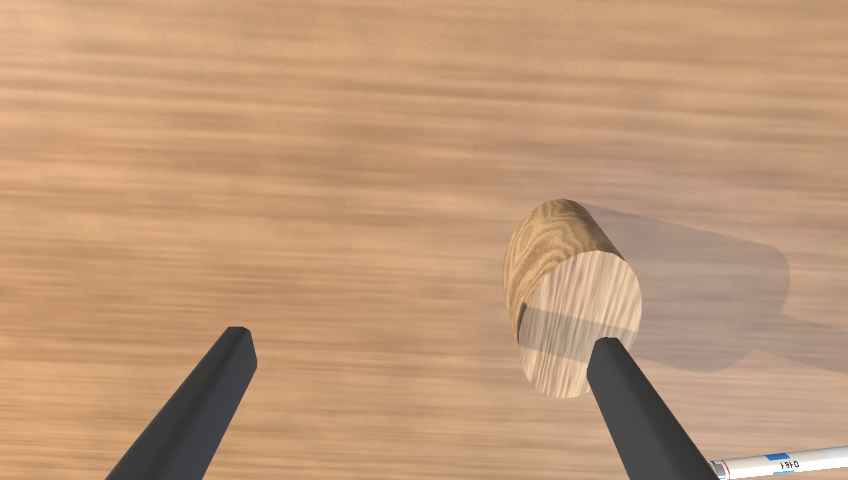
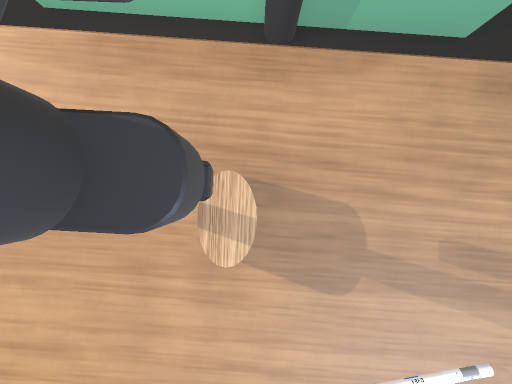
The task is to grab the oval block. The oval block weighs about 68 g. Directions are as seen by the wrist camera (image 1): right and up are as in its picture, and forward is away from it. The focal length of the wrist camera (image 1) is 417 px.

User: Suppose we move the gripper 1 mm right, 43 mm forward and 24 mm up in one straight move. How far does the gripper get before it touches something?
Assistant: About 39 mm

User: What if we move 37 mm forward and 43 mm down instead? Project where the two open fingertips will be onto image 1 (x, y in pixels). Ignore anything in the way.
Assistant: (295, 439) and (549, 447)

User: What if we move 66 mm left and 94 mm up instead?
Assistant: (12, 3) and (348, 12)

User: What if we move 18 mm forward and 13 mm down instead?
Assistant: (277, 373) and (567, 381)

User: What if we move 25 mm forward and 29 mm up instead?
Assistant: (284, 241) and (560, 248)

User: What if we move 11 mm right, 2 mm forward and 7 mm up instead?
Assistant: (294, 320) and (626, 329)
